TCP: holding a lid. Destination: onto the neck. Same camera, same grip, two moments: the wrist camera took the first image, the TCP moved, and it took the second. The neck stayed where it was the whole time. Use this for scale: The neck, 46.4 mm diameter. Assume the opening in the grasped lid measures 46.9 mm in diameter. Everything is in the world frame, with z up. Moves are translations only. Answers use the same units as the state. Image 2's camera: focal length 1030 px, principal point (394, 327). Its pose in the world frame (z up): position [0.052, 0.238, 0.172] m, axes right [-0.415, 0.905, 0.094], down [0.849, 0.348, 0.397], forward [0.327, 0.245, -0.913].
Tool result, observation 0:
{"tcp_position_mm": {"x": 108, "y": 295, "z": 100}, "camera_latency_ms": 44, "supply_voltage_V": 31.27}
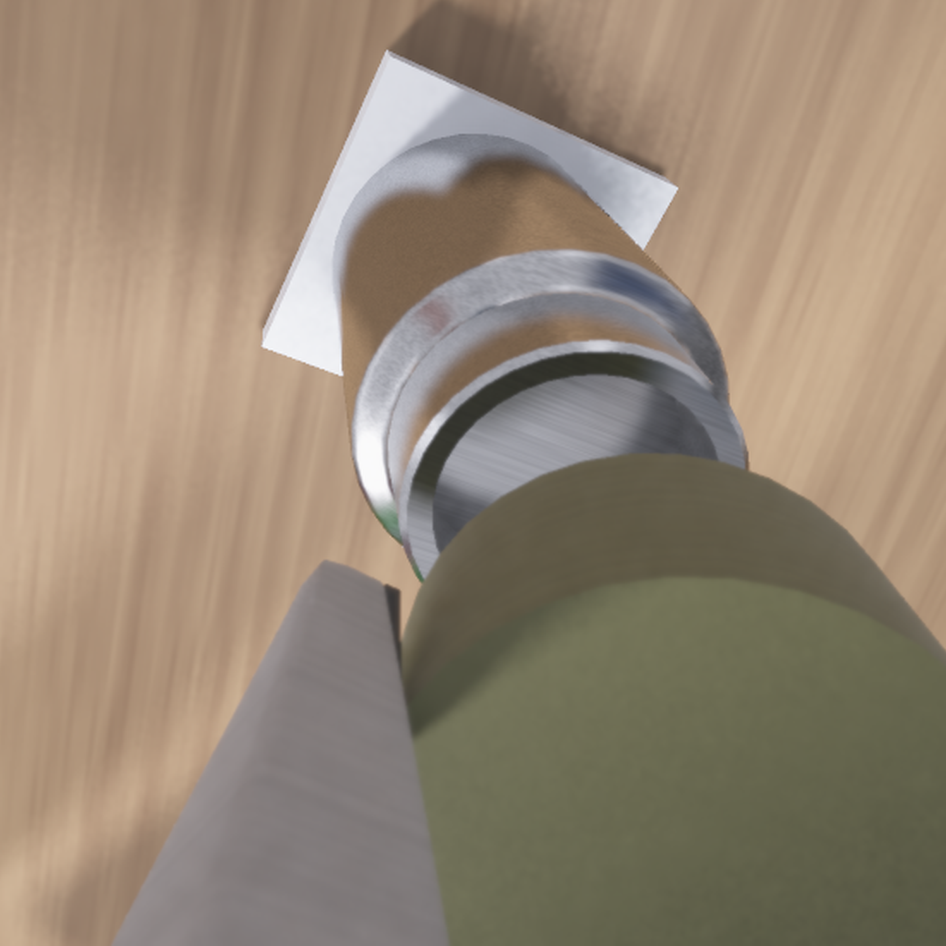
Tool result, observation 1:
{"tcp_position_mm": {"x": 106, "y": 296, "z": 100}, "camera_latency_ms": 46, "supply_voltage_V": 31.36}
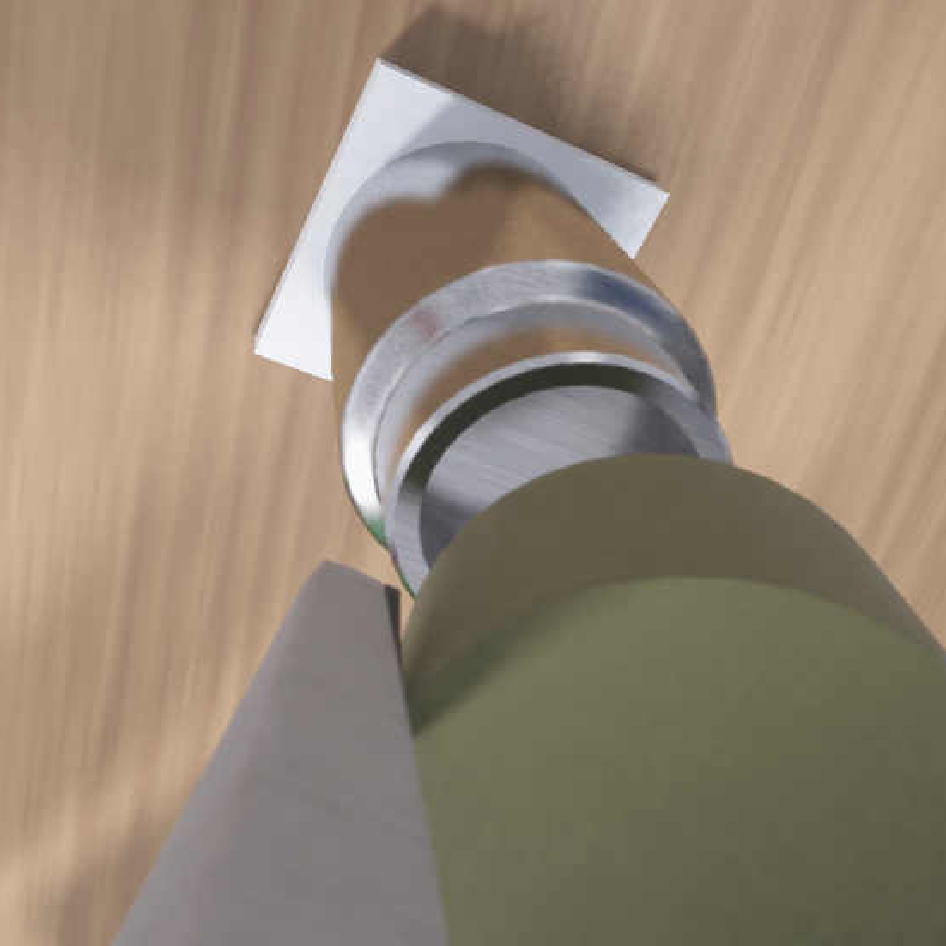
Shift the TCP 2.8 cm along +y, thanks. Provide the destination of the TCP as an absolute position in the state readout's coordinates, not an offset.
{"x": 106, "y": 324, "z": 100}
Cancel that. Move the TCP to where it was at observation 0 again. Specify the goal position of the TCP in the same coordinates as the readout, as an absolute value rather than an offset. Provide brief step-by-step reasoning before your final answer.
Now at {"x": 106, "y": 296, "z": 100}
Move by {"x": 2, "y": -1, "z": 0}
x: 106 + 2 = 108
y: 296 - 1 = 295
z: 100 + 0 = 100
=> {"x": 108, "y": 295, "z": 100}
